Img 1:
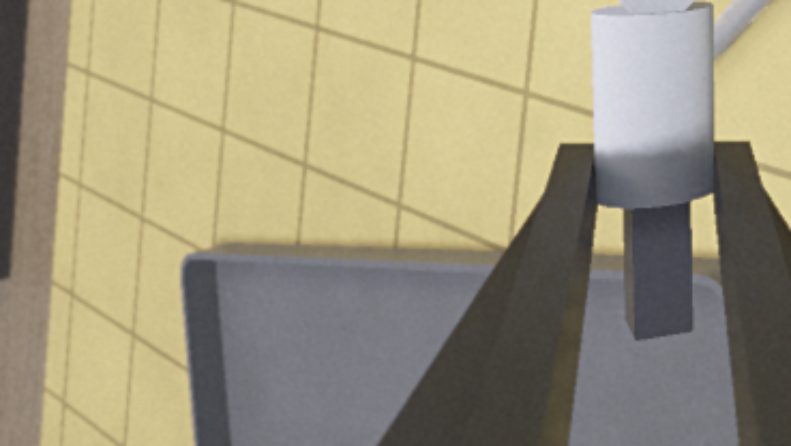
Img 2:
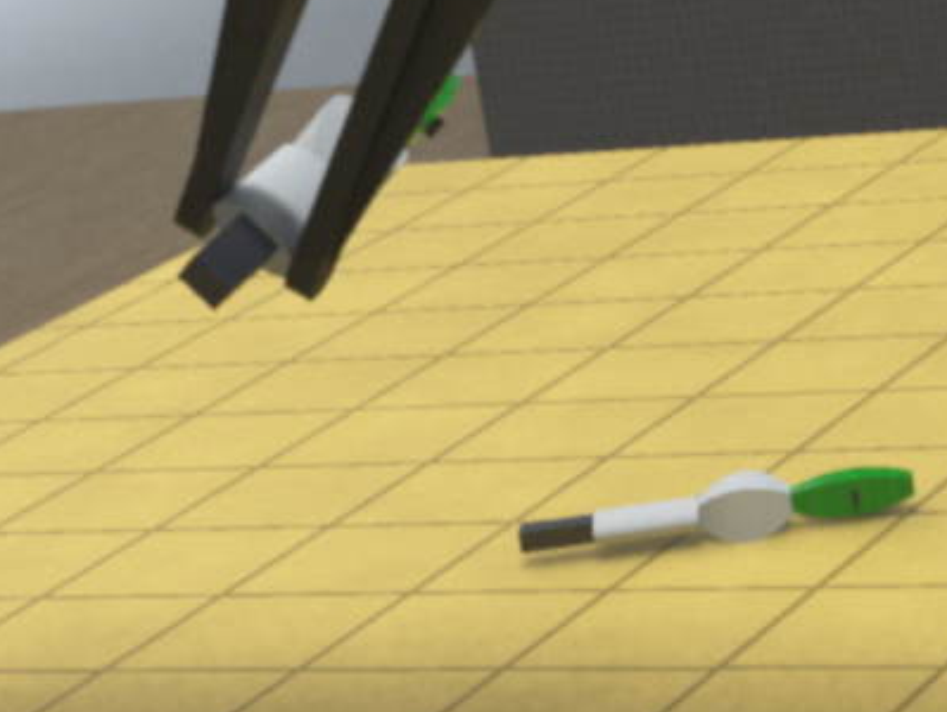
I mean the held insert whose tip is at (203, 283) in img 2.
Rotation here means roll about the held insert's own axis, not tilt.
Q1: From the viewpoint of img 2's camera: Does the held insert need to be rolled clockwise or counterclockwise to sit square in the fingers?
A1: Counterclockwise

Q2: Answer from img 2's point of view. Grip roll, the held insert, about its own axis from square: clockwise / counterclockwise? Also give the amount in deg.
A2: 16° clockwise

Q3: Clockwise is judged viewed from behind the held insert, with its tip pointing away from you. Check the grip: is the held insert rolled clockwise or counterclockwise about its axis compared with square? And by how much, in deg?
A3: 16° counterclockwise

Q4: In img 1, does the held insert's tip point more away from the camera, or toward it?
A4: Away
